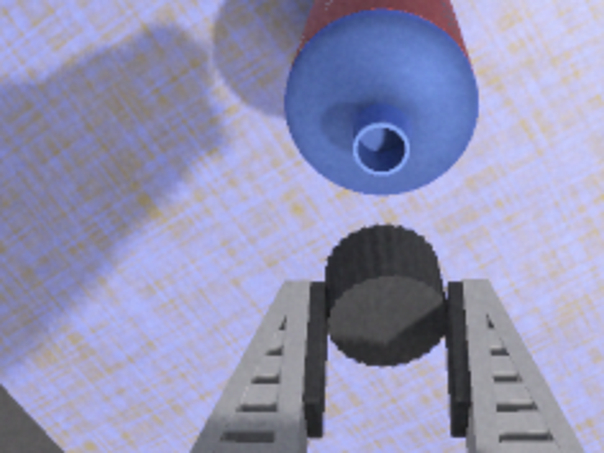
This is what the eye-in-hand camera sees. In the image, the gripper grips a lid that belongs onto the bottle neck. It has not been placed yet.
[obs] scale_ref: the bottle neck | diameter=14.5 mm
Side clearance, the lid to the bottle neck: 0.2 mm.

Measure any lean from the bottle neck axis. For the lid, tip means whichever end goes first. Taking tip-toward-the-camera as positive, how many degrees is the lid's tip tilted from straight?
8 degrees
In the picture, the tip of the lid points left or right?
left
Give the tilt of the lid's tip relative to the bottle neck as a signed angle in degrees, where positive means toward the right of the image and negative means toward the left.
-5°
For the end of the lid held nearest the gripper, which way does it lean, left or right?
right
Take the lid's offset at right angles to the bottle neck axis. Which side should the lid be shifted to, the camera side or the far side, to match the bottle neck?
The far side, 4.7 mm.
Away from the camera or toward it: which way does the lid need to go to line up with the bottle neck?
away
